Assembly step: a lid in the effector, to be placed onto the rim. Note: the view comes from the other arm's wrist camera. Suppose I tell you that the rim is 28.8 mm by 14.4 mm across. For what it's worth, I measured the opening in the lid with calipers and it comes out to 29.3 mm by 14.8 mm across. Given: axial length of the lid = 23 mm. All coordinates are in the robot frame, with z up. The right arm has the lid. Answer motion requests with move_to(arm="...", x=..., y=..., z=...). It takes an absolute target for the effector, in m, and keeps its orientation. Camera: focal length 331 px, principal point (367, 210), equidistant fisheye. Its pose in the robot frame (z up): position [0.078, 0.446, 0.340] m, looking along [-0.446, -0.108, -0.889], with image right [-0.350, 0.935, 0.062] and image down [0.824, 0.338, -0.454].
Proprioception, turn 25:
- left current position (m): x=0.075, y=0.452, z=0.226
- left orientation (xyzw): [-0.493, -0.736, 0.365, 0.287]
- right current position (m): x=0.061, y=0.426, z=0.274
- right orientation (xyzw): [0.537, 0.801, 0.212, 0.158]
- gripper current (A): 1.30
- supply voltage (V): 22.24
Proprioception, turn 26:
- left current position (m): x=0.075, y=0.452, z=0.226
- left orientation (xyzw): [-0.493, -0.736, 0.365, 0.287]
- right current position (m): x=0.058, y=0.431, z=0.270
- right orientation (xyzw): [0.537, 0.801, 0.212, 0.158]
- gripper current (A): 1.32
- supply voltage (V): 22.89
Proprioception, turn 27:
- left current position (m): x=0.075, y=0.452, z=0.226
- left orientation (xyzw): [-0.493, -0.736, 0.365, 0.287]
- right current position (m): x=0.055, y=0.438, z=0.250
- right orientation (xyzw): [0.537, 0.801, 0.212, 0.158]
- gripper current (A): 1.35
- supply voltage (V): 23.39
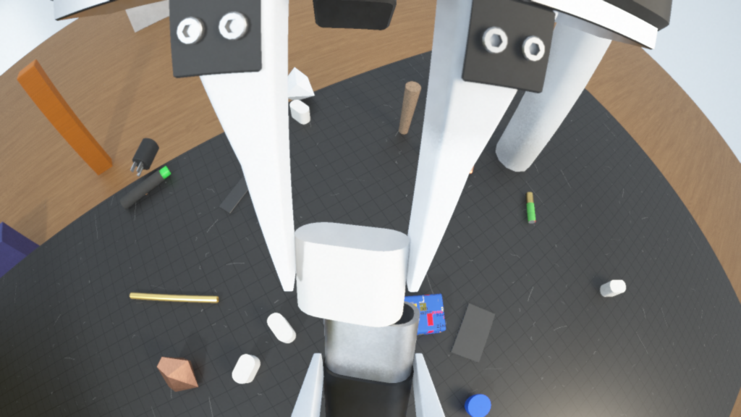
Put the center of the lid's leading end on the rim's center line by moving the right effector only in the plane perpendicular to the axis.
move_to(arm="right", x=0.053, y=0.444, z=0.251)
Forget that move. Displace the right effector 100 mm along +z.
move_to(arm="right", x=0.055, y=0.438, z=0.350)
